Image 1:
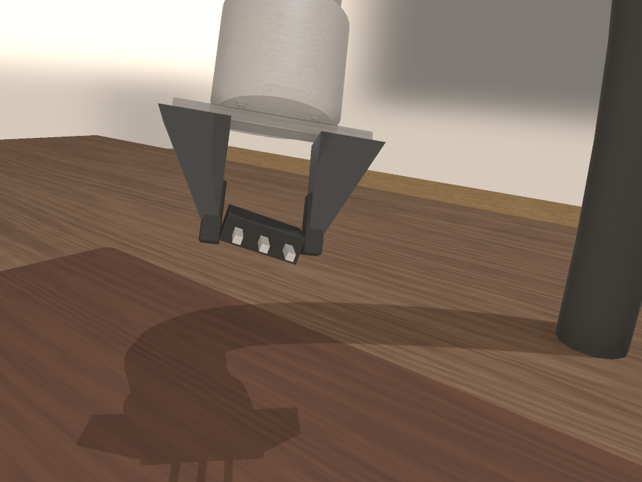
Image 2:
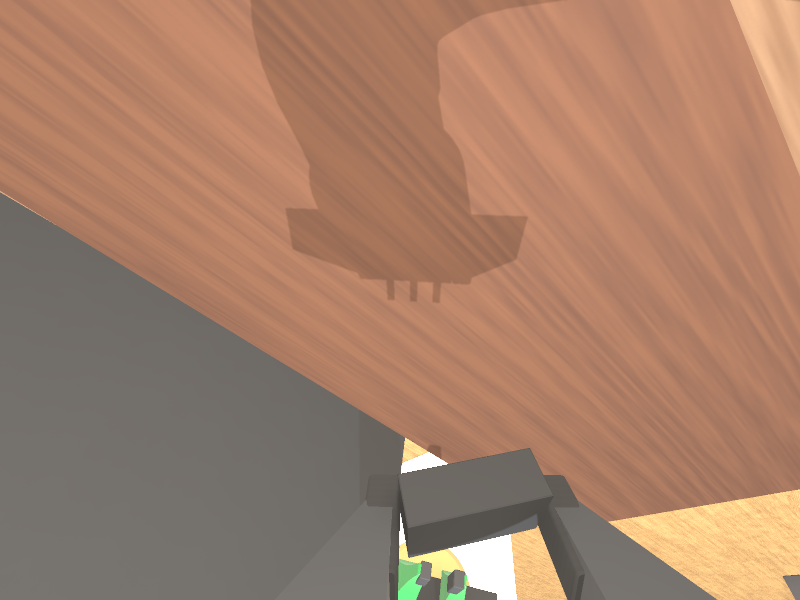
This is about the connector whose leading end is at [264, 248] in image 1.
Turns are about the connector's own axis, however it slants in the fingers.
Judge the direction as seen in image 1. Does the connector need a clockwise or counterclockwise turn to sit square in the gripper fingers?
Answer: Counterclockwise

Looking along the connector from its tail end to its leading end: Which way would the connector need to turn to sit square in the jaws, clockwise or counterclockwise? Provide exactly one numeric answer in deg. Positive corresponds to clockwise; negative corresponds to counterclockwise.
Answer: 12
